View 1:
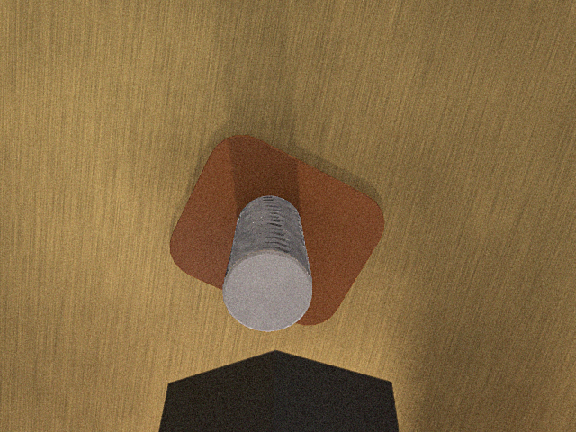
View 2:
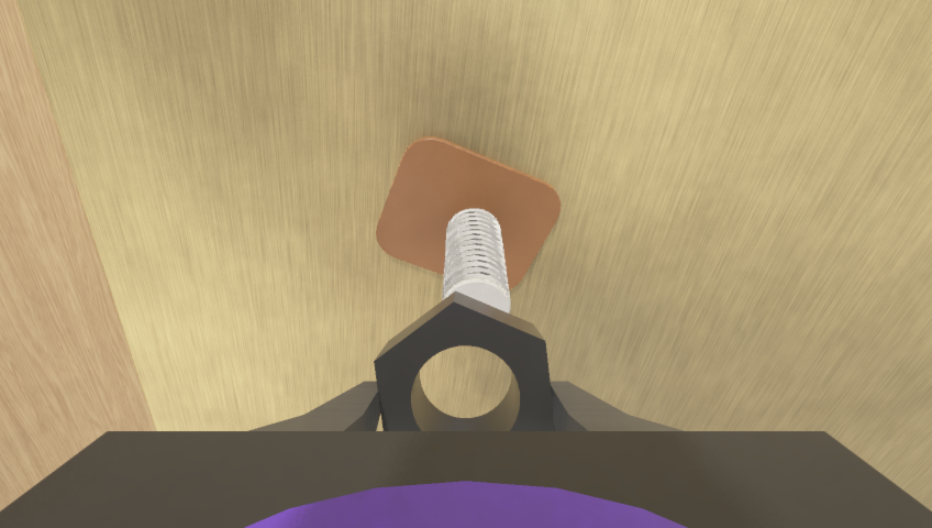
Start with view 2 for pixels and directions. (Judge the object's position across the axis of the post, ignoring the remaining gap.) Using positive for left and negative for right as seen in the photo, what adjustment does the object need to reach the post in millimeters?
-3.4 mm

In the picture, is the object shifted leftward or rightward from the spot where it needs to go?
It's shifted leftward.

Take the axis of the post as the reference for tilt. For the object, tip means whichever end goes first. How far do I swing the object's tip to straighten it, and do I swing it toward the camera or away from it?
28°, toward the camera

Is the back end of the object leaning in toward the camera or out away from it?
toward

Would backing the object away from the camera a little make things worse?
No

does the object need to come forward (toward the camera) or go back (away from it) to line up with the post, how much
back, 5.9 mm
